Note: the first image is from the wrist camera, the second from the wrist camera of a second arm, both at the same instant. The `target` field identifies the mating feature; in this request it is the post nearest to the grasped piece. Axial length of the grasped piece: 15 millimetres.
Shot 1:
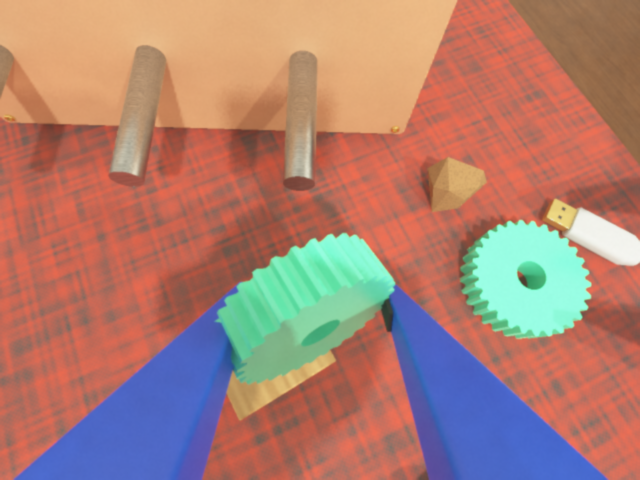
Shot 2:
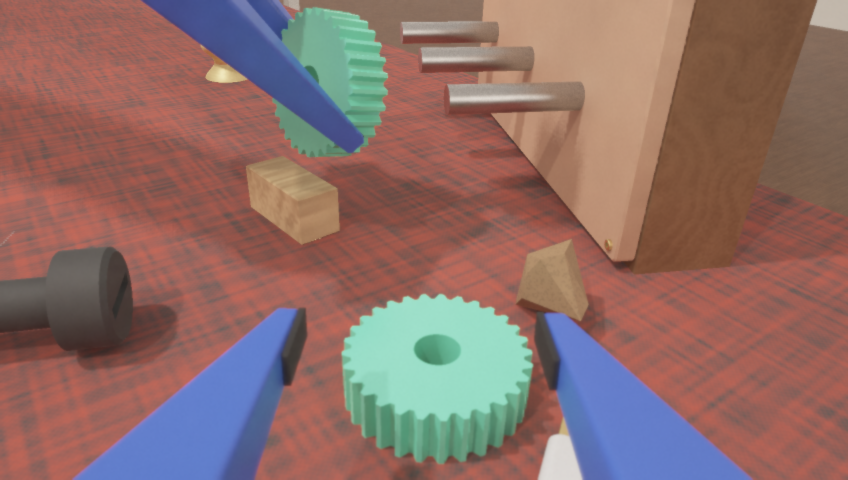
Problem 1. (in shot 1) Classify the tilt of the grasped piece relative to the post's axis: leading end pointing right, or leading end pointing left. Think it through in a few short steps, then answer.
Leading end at x=296, y=291
10 mm back along its center line: x=312, y=318
If it were straight, that would be at x=294, y=324
The difference has a component of 16.8 px right
At about 3.33 px/mm, that's 16.8 / 3.33 = 5.0 mm
Its back end leans asin(5.0 / 10) = 30° that way, so its leading end points left
So: left
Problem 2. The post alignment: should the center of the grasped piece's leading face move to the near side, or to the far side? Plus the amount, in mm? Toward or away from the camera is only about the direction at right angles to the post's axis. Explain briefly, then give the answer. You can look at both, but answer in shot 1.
Shot 1: leading end at x=296, y=291, post at x=299, y=183
Shot 2: leading end at x=342, y=86, post at x=446, y=99
Let g be the gap along the axis, d the offset away from shot 1's camera, and s the offset to the right in shot 1
s ≈ 0.3 mm
In shot 1 it looks 33.2 mm out along the axis: 0.89 g + 0.45 d = 33.2
In shot 2 it looks -6.1 mm across the axis (down is positive): 0.94 d + 0.34 s = -6.1
Solving: g = 40.6 mm, d = -6.6 mm
So: far side, 6.6 mm
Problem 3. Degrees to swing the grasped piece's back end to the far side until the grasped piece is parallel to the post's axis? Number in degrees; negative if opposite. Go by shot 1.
+16
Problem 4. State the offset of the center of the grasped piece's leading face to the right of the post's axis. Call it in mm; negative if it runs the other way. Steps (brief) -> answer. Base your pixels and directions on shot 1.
Leading end at x=296, y=291, post at x=299, y=183
Gap along the axis ≈ 40.6 mm
Pushed straight on, it lands at x=300, y=175
Its miss has a component of 0.8 px right
Scale that way ≈ 2.84 px/mm
Offset = 0.8 / 2.84 = 0.3 mm
So: +0.3
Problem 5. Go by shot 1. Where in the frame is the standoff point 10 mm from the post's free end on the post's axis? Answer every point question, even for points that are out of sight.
x=298, y=209
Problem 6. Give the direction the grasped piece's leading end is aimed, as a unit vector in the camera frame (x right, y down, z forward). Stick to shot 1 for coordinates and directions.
[-0.51, -0.73, 0.46]
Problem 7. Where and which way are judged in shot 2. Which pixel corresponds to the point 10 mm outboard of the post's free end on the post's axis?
x=421, y=100
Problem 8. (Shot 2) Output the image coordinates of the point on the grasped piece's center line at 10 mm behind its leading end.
x=320, y=84
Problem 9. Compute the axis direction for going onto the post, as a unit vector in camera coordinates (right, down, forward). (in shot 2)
[0.98, -0.07, 0.17]
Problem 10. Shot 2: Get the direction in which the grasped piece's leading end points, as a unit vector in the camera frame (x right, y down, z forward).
[0.72, -0.12, 0.68]
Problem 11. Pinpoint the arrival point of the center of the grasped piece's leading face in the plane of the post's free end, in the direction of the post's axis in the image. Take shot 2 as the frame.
x=447, y=83
